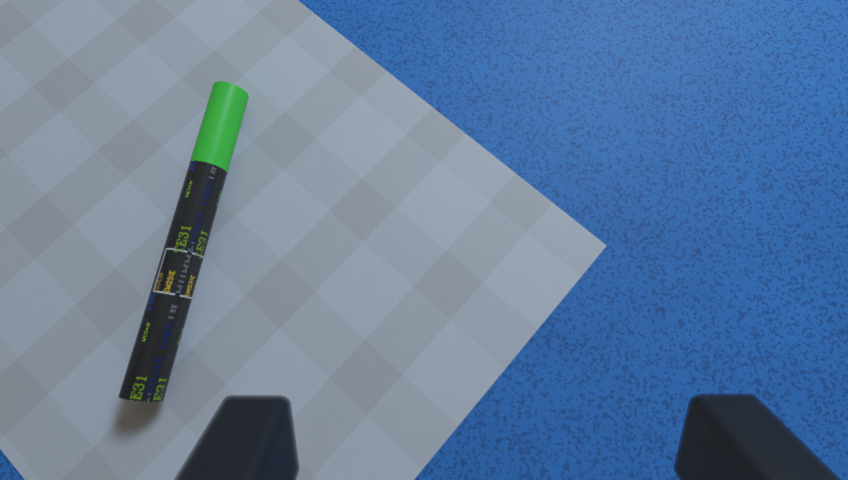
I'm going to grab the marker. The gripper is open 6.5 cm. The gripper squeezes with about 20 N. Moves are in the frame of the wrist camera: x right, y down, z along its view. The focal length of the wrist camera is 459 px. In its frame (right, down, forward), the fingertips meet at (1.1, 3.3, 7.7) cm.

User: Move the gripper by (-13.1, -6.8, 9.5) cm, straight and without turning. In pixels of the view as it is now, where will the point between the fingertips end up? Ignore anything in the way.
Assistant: (103, 145)

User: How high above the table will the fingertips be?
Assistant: 4.4 cm

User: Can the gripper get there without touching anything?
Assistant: Yes.

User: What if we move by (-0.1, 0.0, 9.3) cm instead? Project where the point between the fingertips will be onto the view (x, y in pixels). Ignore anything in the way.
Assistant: (450, 328)

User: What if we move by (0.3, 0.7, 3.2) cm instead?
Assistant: (481, 407)

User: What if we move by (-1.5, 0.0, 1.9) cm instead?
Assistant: (404, 397)

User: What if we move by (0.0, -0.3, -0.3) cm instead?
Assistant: (489, 421)
